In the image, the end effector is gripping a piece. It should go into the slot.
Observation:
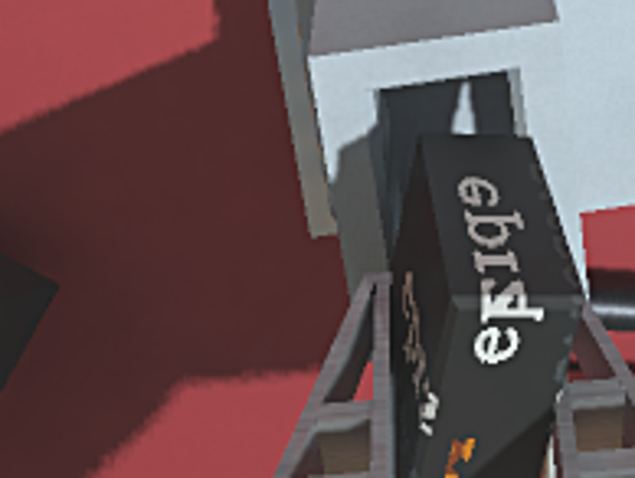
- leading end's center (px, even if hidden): (451, 235)
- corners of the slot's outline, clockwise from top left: (372, 97), (509, 77), (535, 292), (406, 313)
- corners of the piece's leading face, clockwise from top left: (423, 133), (522, 136), (477, 331), (381, 332)
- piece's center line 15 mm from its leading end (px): (475, 353)
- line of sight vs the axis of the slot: 44°
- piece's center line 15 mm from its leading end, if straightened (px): (458, 357)
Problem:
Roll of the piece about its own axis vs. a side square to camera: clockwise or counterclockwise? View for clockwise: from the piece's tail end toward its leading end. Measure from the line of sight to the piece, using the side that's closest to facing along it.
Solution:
clockwise
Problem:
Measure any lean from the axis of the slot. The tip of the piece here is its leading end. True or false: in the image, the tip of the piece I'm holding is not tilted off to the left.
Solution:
False
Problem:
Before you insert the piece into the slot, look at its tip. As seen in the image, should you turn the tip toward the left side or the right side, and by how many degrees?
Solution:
The right side, 7 degrees
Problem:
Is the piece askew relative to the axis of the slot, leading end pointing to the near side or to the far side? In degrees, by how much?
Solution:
1° to the far side
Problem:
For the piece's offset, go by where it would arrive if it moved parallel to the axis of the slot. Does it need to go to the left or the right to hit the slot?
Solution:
right
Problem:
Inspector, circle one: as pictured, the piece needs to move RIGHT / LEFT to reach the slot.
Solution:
Right
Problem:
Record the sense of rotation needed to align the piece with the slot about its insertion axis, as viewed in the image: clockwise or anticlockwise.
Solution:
anticlockwise
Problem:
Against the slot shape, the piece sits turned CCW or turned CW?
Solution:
CW
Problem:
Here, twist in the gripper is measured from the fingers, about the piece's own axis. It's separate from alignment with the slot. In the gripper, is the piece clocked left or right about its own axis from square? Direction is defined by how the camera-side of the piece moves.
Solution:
right
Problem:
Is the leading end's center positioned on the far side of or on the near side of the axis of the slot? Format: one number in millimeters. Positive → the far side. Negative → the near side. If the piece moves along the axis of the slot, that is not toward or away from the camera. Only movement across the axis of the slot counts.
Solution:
3
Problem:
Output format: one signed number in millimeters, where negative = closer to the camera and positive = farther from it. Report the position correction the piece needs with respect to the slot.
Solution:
-3
